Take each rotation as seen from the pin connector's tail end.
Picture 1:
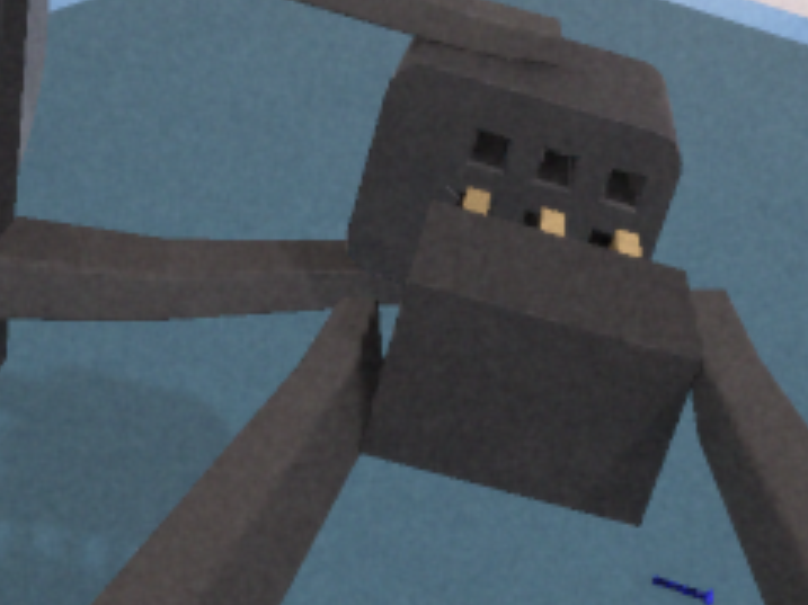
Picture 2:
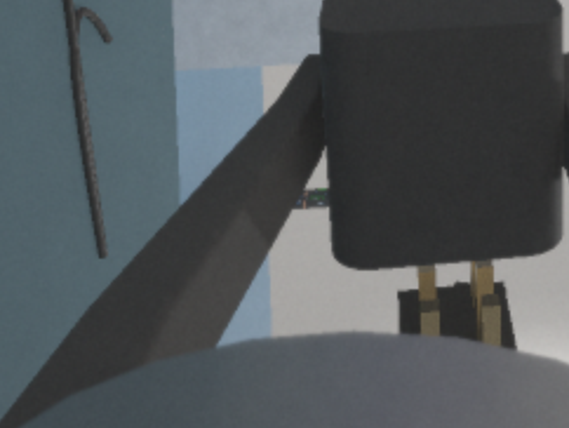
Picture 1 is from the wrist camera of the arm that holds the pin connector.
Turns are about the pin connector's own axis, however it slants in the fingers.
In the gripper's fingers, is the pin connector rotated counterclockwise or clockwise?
Clockwise

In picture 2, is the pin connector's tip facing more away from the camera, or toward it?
Toward
